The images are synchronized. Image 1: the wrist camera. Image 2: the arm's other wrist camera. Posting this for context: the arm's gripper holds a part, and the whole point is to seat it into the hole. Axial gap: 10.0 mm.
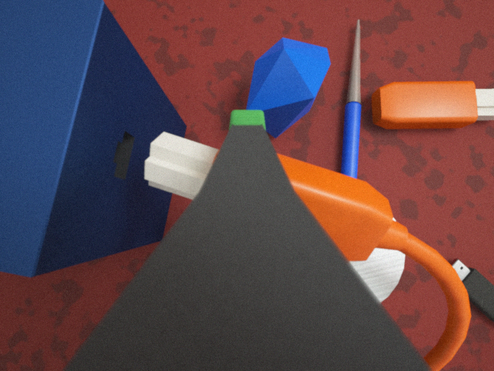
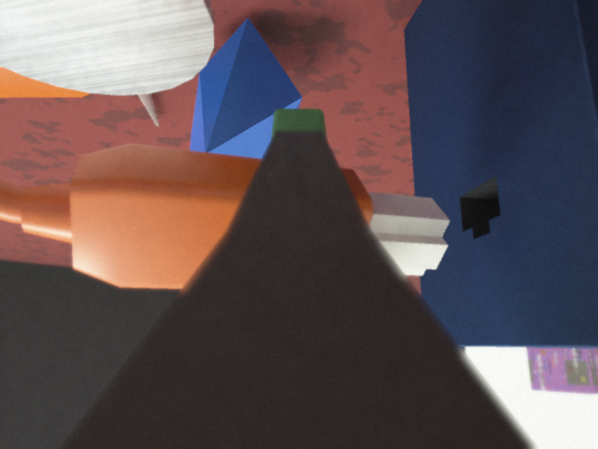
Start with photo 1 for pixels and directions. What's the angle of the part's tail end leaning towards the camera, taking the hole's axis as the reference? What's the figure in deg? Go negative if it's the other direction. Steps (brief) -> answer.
If it were straight, the part would be seen about 71° from end-on
It's seen about 70° from end-on
Its tail end leans 71 - 70 = 1° closer to the camera, so its tip points farther from the camera
Answer: 1
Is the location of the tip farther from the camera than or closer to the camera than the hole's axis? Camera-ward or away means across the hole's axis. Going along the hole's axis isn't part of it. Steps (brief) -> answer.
Photo 1: tip at (155, 158), hole at (124, 156)
Photo 2: tip at (428, 237), hole at (478, 205)
Let g be the gap along the axis, d the offset away from photo 1's camera, and s the offset downward in photo 1
s ≈ -0.8 mm
In photo 1 it looks 6.7 mm out along the axis: 0.92 g + 0.4 d = 6.7
In photo 2 it looks 5.9 mm across the axis (down is positive): -0.9 d - 0.43 s = 5.9
Solving: g = 10.0 mm, d = -6.2 mm
Answer: closer
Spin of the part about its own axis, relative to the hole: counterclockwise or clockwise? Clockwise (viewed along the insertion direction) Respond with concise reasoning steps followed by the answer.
Across its tip, its midline runs from (153, 177) to (156, 137)
Matched to the hole, that would run from (146, 181) to (163, 135)
So it's rolled about 41° counterclockwise
Answer: counterclockwise
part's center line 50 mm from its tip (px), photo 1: (356, 223)
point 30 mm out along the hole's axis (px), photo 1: (237, 177)
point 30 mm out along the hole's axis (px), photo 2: (314, 195)
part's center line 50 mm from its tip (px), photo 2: (115, 215)
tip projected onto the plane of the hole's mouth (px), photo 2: (481, 239)
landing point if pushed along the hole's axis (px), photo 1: (114, 150)
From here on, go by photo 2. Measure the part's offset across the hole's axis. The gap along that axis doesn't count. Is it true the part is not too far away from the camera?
Yes
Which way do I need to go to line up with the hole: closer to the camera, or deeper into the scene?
Deeper into the scene.
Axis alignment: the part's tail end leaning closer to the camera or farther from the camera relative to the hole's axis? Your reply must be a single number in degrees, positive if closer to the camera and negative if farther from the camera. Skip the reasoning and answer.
7
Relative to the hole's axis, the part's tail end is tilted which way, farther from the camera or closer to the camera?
closer
